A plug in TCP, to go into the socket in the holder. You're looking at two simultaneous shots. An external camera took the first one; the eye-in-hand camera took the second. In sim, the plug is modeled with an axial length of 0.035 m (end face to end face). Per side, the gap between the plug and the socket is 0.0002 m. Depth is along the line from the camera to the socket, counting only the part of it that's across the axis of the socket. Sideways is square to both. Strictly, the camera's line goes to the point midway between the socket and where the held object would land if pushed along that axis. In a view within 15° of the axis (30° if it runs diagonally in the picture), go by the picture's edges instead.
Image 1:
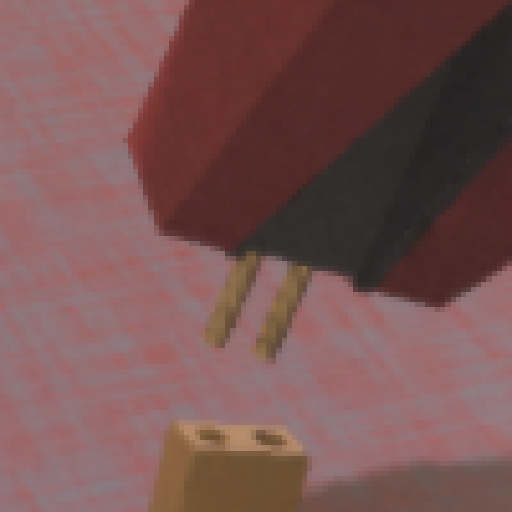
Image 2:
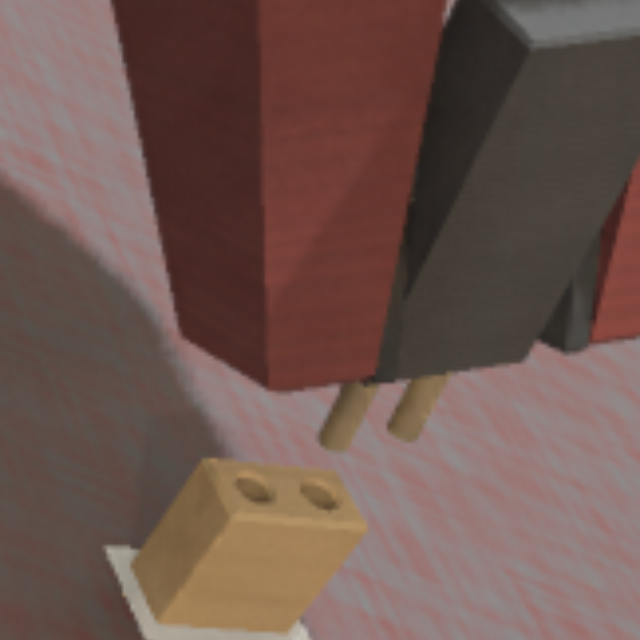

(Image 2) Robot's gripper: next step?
Swing the plug's rear end 7 degrees right and 9 degrees away from the camera, pivoting on its tip. Roll it 7 degrees clockwise, as seen from its rear end. Move the plug 0.20 cm left. Then guide it straight in.
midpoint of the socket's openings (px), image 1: (241, 437)
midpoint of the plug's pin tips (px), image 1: (238, 349)
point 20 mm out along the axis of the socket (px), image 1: (299, 204)
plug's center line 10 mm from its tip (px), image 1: (288, 235)
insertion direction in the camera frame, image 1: [-0.25, 0.84, 0.47]
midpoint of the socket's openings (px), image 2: (287, 490)
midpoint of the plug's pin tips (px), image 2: (368, 435)
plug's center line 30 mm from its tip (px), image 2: (552, 72)
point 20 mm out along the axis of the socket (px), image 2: (446, 273)
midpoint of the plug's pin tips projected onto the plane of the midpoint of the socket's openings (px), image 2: (314, 506)
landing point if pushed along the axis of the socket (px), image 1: (218, 429)

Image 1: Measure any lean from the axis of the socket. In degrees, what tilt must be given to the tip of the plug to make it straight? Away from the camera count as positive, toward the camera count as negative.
+7°

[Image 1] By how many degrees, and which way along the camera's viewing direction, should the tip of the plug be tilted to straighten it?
7° away from the camera

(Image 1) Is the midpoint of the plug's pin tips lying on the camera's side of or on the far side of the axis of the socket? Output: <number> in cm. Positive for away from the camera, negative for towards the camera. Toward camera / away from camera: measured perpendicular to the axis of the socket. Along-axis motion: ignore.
+0.04

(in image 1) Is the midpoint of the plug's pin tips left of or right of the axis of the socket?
left

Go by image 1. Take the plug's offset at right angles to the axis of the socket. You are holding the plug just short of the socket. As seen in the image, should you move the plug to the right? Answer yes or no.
Yes
